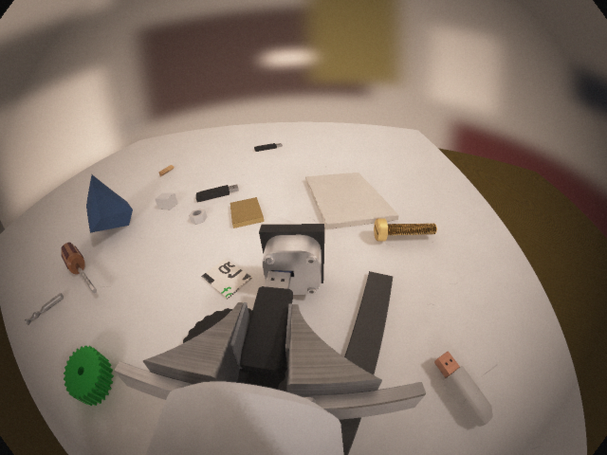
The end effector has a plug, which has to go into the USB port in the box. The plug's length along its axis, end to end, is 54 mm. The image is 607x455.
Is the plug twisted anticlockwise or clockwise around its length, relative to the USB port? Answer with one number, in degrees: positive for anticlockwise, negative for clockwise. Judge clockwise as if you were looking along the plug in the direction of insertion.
-2

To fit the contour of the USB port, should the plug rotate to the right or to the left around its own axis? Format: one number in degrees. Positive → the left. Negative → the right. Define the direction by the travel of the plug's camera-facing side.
2

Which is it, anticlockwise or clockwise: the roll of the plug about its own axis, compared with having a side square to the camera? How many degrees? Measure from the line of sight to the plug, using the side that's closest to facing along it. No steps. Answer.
12° anticlockwise

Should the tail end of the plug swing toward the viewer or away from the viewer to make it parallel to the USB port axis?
toward

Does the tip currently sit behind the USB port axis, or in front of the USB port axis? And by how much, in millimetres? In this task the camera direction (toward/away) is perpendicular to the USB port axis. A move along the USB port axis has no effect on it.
3 mm in front

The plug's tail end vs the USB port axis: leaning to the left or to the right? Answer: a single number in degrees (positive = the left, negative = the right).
3

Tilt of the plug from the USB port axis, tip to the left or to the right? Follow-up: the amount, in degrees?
3° right
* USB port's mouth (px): (282, 273)
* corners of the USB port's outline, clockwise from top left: (271, 270), (293, 270), (294, 276), (272, 276)
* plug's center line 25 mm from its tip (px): (271, 313)
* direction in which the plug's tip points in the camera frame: [0.09, -0.60, 0.79]
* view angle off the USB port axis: 48°
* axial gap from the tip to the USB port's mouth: 4 mm
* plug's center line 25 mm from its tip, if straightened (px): (273, 312)
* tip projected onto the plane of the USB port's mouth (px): (280, 269)
